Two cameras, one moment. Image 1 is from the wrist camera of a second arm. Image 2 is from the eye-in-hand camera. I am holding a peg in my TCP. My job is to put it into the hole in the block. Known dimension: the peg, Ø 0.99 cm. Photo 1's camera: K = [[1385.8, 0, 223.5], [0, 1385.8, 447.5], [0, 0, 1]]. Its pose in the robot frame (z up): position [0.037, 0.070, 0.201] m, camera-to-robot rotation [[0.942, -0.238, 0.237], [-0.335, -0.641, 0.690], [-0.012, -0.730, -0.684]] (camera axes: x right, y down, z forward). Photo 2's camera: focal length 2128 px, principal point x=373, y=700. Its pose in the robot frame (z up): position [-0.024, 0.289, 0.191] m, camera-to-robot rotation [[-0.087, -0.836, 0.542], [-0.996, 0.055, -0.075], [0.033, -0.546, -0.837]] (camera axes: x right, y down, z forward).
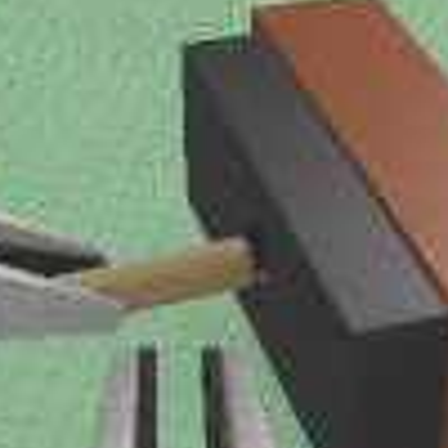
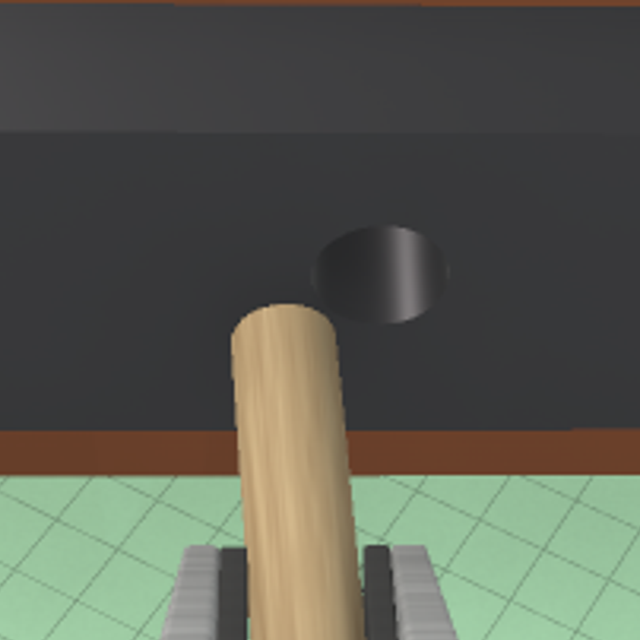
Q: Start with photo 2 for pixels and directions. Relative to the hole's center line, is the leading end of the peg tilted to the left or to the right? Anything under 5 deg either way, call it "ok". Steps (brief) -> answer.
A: Leading end at x=283, y=341
30 mm back along its center line: x=305, y=598
If it were straight, that would be at x=286, y=598
The difference has a component of 18.7 px to the right
At about 11.51 px/mm, that's 18.7 / 11.51 = 1.6 mm
Its tail end leans asin(1.6 / 30) = 3° that way, so its leading end points to the left
Answer: ok
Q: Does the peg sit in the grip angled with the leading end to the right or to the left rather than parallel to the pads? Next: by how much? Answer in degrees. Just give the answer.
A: Left, 3 deg
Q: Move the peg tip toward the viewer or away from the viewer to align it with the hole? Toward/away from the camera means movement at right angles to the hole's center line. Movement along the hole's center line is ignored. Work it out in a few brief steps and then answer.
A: Photo 2: leading end at x=283, y=341, hole at x=380, y=276
Photo 1: leading end at x=243, y=262, hole at x=259, y=252
Let g be the gap along the axis, d the offset away from photo 2's camera, and s the offset to the right in photo 2
s ≈ -9.2 mm
In photo 2 it looks 5.5 mm out along the axis: 0.72 g + 0.7 d + 0.02 s = 5.5
In photo 1 it looks 1.3 mm across the axis (down is positive): 0.83 d + 0.56 s = 1.3
Solving: g = 0.3 mm, d = 7.8 mm
Answer: Toward
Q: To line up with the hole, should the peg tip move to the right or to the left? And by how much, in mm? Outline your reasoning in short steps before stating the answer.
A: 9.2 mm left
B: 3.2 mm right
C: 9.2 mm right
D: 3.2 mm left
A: Leading end at x=283, y=341, hole at x=380, y=276
Gap along the axis ≈ 0.4 mm
Pushed straight in, it lands at x=283, y=337
Its miss has a component of 98.7 px to the left
Scale that way ≈ 10.73 px/mm
Offset = 98.7 / 10.73 = 9.2 mm
Answer: C
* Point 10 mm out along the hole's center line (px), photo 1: x=208, y=261
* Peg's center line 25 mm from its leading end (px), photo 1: x=122, y=288
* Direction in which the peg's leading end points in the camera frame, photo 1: [0.94, -0.24, 0.24]
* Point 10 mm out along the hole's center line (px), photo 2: x=384, y=358
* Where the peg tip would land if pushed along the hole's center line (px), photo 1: x=245, y=261
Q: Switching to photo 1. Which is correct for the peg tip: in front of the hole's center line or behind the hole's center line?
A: Behind
